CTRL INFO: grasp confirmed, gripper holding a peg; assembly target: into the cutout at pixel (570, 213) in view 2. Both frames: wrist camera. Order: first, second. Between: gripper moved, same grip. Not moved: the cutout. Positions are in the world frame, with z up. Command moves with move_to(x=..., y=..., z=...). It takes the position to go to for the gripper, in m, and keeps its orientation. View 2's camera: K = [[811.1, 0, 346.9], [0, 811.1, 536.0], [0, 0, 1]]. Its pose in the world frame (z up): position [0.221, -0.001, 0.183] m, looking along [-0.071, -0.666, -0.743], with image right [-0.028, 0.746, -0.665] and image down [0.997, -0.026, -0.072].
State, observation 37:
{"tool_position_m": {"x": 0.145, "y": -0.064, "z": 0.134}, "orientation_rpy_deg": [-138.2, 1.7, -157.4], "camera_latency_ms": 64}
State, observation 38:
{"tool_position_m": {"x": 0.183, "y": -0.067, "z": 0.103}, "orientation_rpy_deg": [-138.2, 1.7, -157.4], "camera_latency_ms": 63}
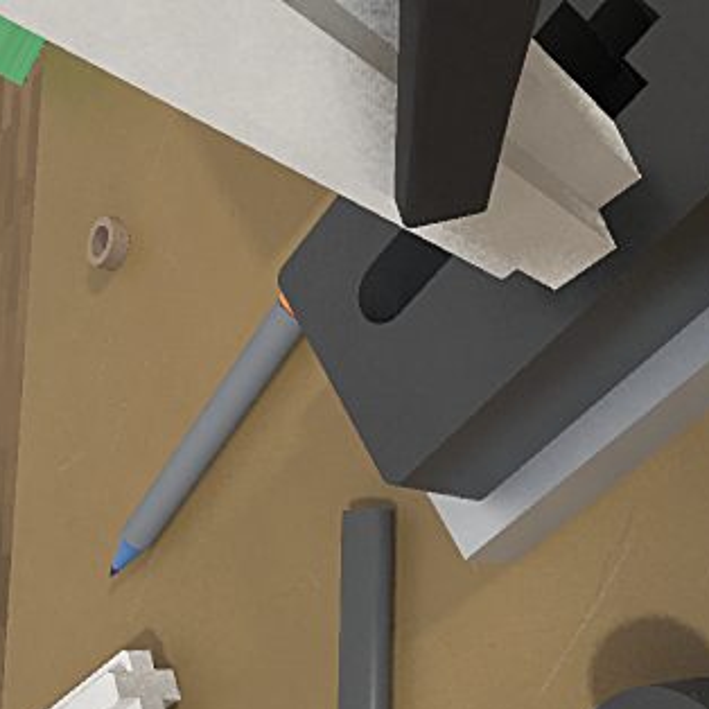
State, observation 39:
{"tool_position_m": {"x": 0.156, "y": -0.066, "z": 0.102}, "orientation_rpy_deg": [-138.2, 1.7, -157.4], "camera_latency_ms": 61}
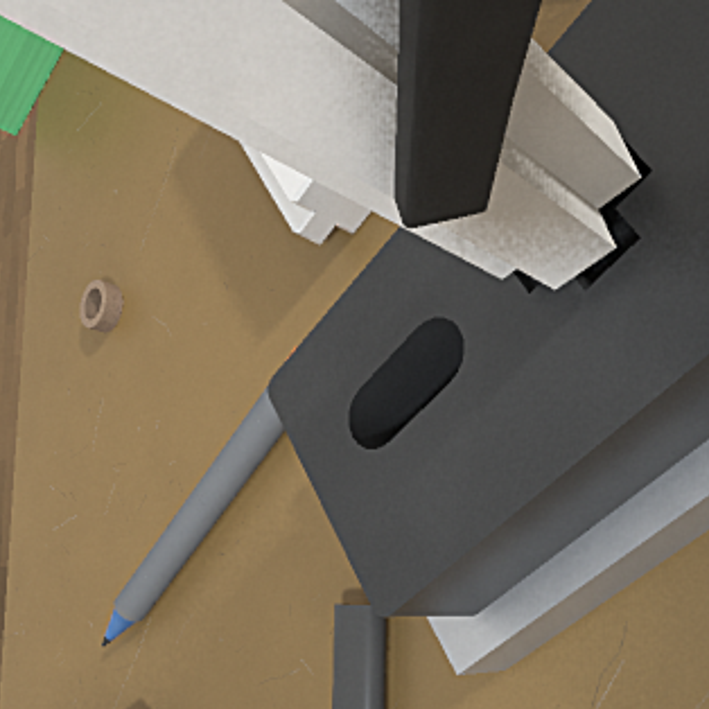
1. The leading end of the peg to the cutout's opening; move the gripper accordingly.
move_to(x=0.155, y=-0.067, z=0.096)
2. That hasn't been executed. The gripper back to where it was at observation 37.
move_to(x=0.145, y=-0.064, z=0.134)
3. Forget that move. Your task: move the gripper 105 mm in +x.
move_to(x=0.261, y=-0.066, z=0.102)
